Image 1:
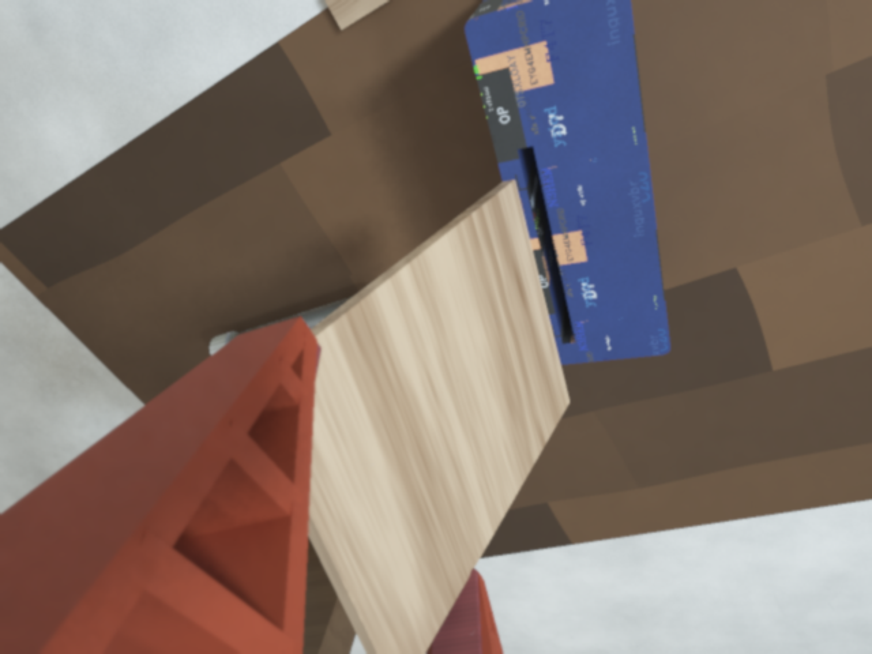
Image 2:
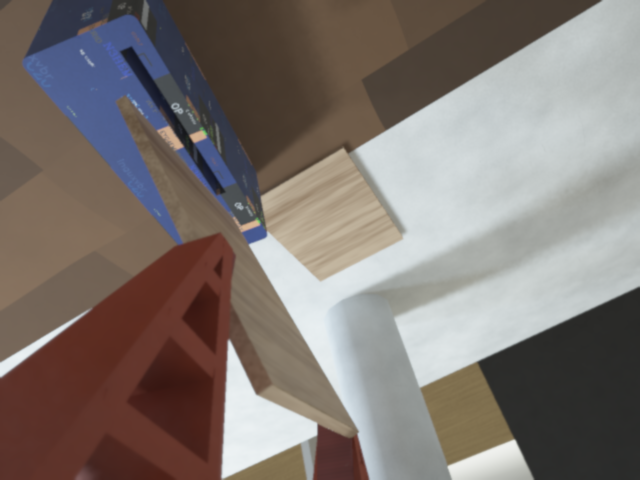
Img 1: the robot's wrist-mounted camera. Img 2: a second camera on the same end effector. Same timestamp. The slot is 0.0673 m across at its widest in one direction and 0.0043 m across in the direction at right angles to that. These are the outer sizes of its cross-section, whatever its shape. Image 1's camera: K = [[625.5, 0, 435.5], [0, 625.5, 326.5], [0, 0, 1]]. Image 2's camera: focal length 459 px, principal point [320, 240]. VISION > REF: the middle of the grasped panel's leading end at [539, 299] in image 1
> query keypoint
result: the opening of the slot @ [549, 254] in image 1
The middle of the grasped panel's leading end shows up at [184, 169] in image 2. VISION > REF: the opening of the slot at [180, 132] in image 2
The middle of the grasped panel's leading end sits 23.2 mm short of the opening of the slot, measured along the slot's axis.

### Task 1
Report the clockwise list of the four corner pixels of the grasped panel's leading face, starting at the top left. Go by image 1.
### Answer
[503, 181], [515, 179], [570, 401], [559, 401]

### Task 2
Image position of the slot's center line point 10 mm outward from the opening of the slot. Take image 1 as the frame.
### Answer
[547, 272]

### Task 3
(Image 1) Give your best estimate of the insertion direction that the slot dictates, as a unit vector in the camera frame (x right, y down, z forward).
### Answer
[0.20, -0.59, 0.78]

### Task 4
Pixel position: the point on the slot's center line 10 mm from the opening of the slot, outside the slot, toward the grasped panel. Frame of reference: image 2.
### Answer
[180, 148]

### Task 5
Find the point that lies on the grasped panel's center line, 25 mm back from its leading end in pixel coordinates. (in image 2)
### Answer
[211, 218]

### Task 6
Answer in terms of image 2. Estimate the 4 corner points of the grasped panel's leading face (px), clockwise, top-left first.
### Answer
[115, 100], [125, 94], [232, 217], [225, 221]

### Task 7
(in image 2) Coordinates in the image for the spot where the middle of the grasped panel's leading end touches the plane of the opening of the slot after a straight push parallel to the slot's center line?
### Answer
[183, 130]

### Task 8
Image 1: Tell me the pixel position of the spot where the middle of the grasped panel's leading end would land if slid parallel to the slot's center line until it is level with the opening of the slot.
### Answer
[544, 255]

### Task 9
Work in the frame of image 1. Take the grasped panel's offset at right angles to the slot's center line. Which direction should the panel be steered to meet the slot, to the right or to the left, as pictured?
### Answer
It should be steered to the right.

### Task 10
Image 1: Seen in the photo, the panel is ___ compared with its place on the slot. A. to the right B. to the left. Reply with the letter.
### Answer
B

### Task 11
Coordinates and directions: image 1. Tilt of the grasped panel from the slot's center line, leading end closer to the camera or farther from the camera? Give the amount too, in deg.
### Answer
4° farther

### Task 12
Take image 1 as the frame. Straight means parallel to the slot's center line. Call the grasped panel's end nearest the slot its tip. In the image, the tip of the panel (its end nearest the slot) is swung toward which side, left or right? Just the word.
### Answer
right

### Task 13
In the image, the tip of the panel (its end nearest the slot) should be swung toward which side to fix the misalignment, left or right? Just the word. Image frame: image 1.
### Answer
left

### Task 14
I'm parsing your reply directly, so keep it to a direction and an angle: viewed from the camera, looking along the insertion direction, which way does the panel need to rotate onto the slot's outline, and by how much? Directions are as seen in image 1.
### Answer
clockwise 3°

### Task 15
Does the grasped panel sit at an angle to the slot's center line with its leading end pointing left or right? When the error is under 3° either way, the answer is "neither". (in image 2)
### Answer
left

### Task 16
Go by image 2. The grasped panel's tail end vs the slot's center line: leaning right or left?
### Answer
right
